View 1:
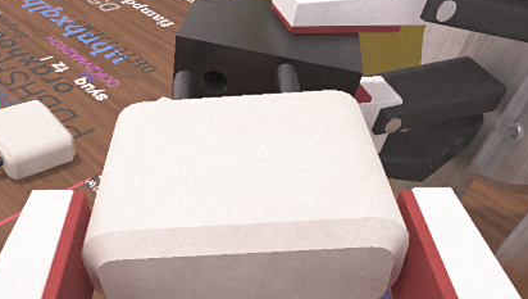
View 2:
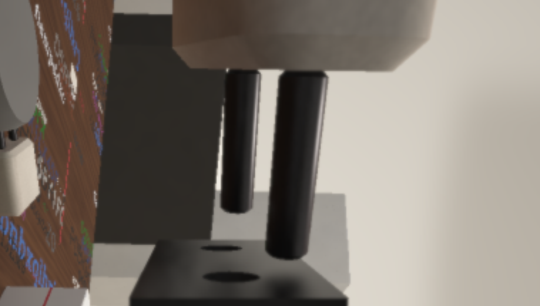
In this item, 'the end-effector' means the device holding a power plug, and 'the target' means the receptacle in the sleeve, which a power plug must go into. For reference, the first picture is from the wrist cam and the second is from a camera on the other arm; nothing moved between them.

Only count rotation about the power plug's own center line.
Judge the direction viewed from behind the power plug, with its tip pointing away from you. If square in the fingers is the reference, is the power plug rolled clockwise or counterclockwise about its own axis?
Counterclockwise

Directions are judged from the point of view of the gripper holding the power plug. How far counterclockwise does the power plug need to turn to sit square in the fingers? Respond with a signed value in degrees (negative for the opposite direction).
-5
